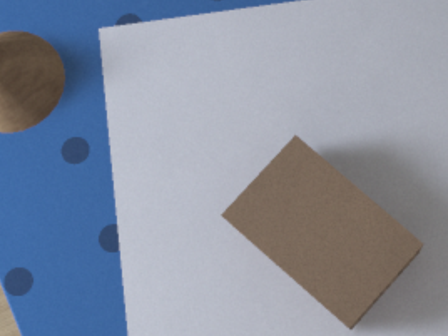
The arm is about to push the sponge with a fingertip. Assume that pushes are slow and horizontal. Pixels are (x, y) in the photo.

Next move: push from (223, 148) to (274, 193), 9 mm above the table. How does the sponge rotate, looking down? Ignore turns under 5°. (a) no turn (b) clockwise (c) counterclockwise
a
